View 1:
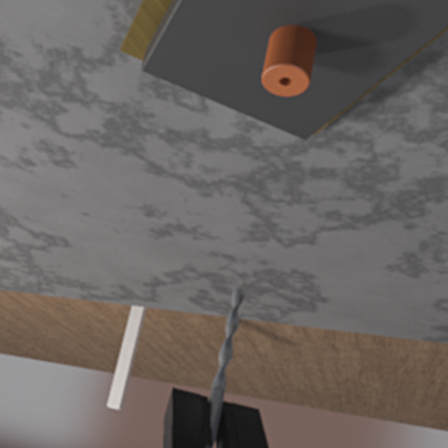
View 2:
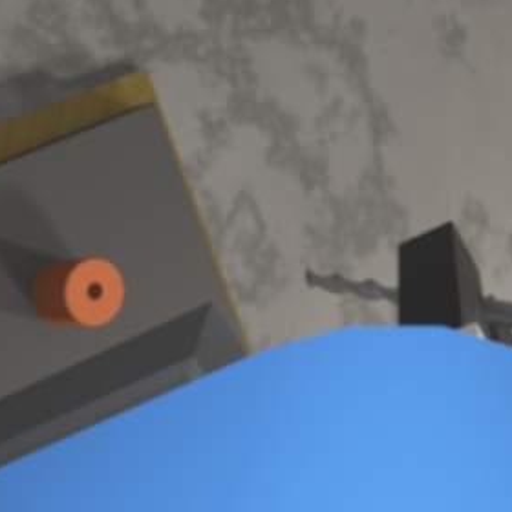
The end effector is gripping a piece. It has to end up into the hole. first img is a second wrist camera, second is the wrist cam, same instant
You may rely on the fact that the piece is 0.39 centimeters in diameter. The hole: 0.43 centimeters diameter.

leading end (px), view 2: [309, 278]
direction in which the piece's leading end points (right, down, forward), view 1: [0.26, -0.85, 0.45]
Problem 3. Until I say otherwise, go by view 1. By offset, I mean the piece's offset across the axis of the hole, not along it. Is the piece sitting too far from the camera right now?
Yes
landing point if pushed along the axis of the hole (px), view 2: [106, 287]
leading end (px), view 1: [239, 290]
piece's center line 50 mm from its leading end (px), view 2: [500, 313]
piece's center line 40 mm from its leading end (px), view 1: [212, 415]
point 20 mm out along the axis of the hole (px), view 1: [276, 131]
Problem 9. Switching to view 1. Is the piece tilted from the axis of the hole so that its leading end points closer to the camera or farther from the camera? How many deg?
farther, 9 degrees
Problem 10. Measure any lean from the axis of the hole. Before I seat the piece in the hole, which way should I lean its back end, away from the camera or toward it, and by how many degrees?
Away from the camera, by 9 degrees.
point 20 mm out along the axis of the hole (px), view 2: [139, 289]
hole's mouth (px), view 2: [95, 291]
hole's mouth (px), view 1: [285, 81]
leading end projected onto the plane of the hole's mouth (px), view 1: [279, 86]
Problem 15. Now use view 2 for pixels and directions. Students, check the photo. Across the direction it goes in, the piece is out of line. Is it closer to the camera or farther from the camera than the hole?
Farther
